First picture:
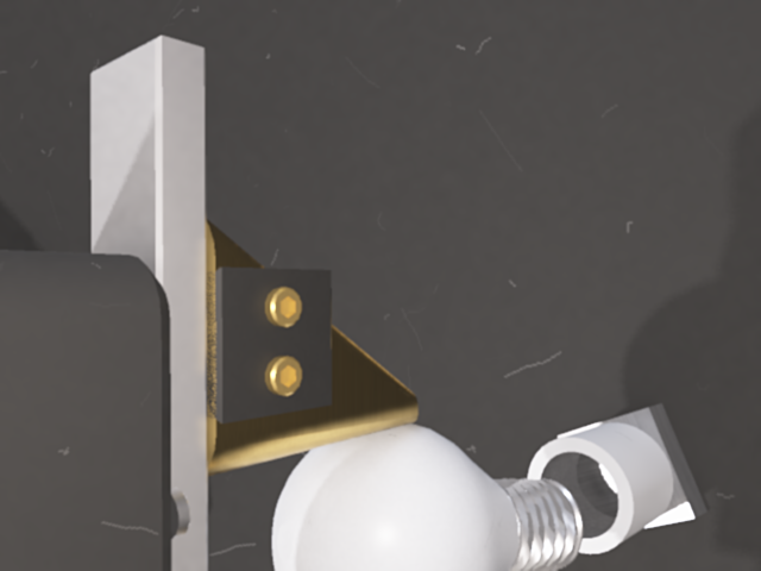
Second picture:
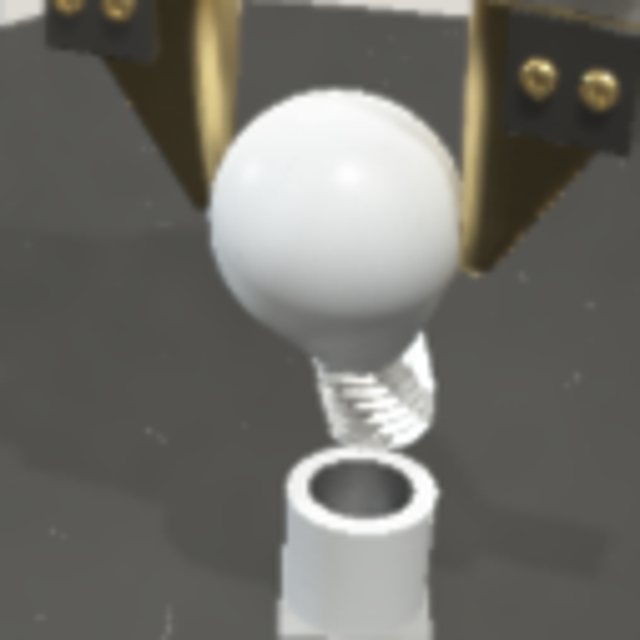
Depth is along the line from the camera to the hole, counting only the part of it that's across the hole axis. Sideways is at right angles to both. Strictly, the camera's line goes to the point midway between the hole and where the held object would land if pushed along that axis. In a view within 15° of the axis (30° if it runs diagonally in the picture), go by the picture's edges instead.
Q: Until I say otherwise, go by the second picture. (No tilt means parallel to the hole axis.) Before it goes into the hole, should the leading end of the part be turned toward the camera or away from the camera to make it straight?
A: toward
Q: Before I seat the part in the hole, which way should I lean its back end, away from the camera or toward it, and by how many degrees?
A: Away from the camera, by 10 degrees.
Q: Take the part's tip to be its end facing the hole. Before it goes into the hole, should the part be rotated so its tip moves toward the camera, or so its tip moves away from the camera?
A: It should be rotated so its tip moves toward the camera.
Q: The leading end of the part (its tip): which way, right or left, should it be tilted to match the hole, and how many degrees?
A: Left, 12°
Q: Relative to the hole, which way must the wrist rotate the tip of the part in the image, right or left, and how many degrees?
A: Left, 12 degrees
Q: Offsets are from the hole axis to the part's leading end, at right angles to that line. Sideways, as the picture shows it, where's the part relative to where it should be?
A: Too far right
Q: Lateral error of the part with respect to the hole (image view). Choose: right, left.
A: Right
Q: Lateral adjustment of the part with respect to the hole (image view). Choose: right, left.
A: Left
